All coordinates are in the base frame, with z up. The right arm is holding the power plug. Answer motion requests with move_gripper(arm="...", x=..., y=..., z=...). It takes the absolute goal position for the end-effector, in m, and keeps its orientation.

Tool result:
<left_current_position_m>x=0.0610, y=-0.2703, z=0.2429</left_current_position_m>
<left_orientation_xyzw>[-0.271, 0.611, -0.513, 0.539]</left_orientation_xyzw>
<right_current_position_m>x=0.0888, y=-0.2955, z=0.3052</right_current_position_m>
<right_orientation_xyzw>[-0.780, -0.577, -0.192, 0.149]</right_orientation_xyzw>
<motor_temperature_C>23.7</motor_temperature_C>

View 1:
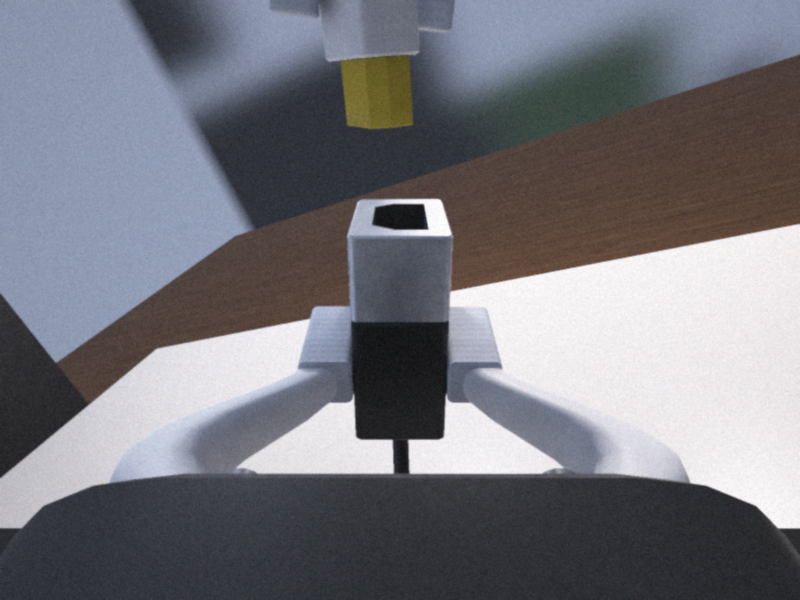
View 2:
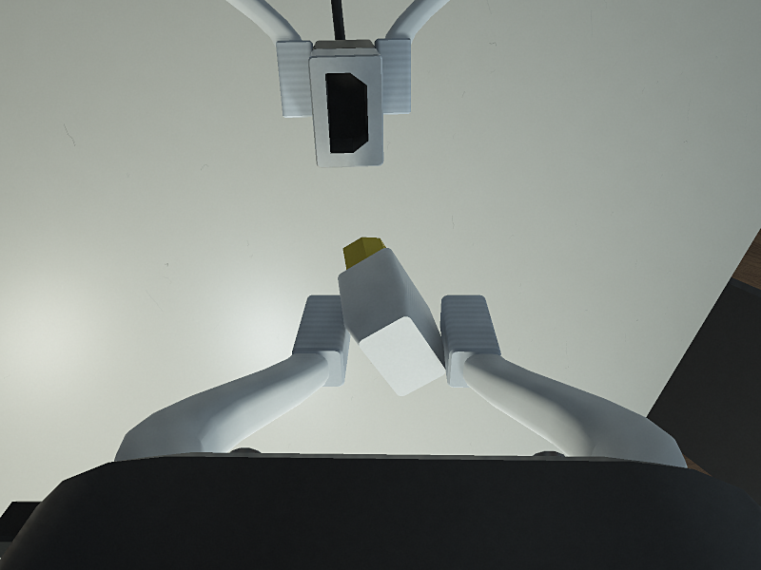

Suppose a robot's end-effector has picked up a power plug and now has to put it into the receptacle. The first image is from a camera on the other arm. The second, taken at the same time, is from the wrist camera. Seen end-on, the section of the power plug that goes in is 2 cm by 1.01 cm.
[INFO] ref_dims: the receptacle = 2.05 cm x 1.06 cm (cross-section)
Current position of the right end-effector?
x=0.0888, y=-0.2955, z=0.3052
